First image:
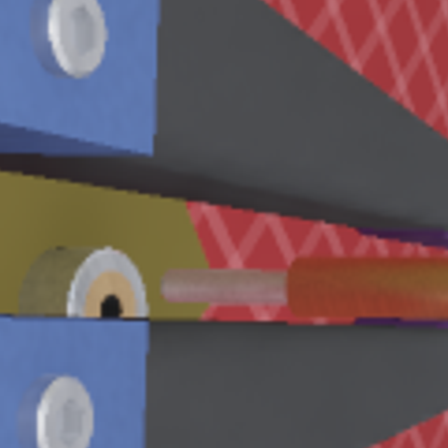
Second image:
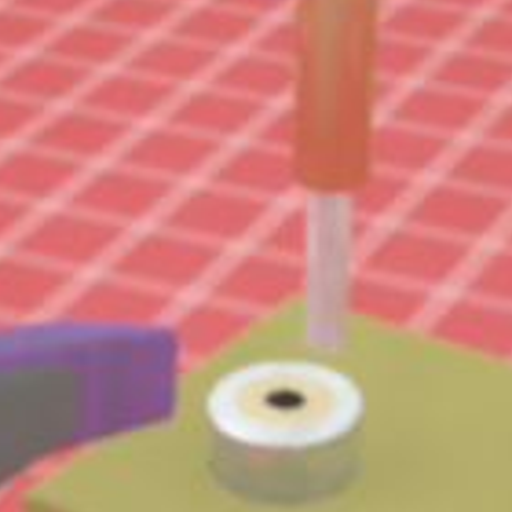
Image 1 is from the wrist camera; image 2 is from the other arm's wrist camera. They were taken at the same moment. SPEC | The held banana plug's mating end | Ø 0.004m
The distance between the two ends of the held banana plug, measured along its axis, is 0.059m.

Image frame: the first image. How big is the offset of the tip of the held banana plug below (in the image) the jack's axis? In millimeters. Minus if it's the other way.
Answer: -3.4
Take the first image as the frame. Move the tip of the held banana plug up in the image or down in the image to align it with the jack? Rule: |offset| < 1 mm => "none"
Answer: Down
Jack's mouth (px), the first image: x=110, y=311
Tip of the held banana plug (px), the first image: x=167, y=285
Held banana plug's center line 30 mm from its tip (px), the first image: x=396, y=288
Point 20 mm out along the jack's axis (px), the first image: x=256, y=318
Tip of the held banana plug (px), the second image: x=324, y=345
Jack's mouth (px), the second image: x=285, y=400
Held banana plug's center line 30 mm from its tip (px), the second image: x=335, y=57
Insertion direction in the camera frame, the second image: [0.02, 0.88, 0.47]
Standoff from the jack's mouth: 6.5 mm
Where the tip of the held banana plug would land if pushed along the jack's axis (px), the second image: x=324, y=403
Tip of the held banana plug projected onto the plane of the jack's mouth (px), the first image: x=121, y=284
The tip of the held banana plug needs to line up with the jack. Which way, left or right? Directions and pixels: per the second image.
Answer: Left
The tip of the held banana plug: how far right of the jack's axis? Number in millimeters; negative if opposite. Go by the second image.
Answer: 3.8
